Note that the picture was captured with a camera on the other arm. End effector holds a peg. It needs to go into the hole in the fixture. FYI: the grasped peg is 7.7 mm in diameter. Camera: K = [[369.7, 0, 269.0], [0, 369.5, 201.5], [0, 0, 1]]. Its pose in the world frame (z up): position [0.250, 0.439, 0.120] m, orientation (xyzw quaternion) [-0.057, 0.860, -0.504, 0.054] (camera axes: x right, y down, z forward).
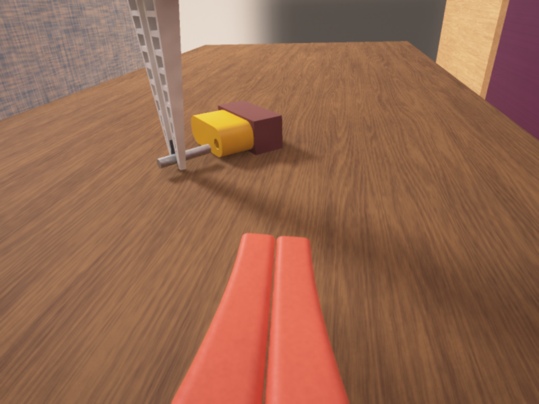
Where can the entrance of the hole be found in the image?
(216, 144)
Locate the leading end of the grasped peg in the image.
(208, 148)
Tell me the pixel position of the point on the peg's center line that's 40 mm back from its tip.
(164, 162)
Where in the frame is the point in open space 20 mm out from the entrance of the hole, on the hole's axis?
(194, 149)
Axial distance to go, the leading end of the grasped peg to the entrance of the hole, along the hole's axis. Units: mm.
7.3 mm
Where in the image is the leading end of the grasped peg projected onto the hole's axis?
(208, 145)
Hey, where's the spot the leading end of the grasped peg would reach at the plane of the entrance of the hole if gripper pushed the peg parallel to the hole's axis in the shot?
(216, 146)
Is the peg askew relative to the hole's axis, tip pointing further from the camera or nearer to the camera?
Further
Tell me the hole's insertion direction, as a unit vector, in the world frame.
[-0.75, -0.66, 0.00]
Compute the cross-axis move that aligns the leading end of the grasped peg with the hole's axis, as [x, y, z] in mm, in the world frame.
[0.0, 0.0, 2.3]
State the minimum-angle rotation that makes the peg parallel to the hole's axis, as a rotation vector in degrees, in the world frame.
[0, -1, -6]
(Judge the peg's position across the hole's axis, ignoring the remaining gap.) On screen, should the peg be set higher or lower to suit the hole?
higher
